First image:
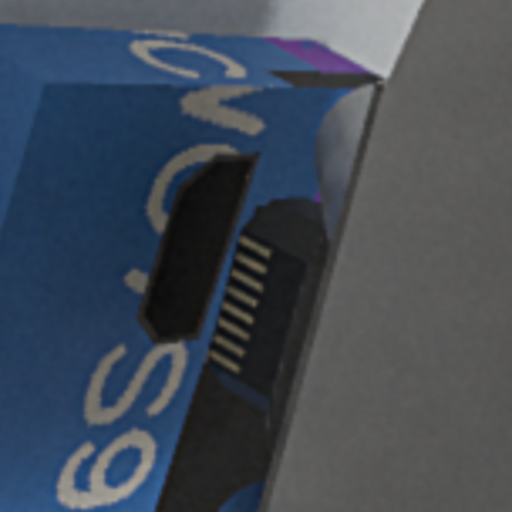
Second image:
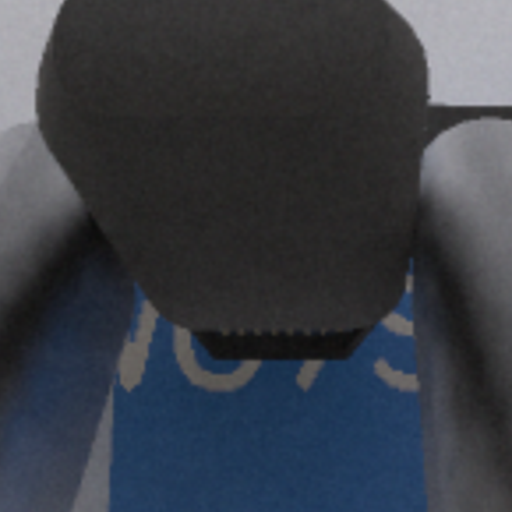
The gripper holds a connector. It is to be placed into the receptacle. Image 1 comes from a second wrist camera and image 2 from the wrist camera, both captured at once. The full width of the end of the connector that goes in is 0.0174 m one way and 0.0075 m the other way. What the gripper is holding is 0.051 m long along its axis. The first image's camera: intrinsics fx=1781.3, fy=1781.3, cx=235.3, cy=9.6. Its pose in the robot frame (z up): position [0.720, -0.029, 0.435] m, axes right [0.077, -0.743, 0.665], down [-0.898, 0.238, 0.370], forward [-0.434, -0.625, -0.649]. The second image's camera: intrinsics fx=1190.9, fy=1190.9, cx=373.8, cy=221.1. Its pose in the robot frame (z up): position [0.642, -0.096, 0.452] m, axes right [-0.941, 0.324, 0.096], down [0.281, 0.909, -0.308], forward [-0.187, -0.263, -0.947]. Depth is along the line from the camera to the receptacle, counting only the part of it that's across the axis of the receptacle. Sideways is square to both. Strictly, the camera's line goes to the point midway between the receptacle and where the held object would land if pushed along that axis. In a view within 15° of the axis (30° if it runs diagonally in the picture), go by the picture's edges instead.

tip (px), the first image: [250, 291]
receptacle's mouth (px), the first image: [193, 250]
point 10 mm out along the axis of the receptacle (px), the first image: [269, 303]
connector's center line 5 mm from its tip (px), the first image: [292, 314]
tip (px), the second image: [283, 294]
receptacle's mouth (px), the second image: [281, 313]
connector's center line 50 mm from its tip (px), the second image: [222, 42]
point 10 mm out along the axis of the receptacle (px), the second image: [283, 287]
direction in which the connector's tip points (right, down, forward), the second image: [-0.01, 0.32, 0.95]
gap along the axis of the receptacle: 8 mm
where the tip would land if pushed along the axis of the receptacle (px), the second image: [281, 313]
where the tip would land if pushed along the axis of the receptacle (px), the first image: [193, 250]

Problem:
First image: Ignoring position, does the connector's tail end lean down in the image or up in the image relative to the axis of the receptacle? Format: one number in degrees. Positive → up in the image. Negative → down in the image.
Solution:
+5.0

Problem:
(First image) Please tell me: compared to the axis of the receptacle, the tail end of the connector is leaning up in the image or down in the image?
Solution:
up
